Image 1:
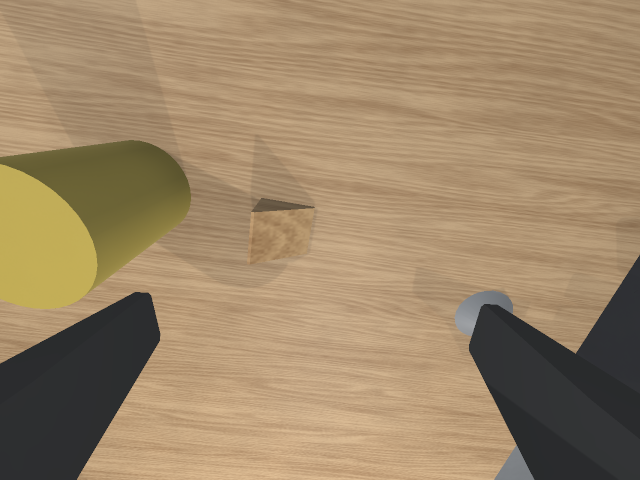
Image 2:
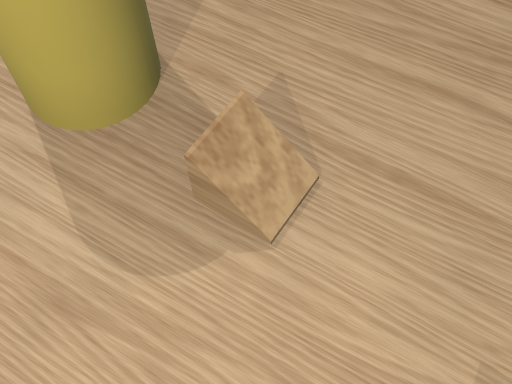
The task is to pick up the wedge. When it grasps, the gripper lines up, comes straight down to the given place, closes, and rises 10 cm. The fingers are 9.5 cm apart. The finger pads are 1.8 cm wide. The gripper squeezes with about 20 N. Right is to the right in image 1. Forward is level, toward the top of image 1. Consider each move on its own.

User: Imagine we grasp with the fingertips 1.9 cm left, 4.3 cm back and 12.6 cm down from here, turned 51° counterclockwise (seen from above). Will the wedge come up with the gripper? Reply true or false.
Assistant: false

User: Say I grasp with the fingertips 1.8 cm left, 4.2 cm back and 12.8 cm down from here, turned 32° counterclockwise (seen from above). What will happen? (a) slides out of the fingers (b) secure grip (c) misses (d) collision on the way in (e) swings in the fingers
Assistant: a

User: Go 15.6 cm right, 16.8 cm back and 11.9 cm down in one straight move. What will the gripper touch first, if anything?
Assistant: Nothing
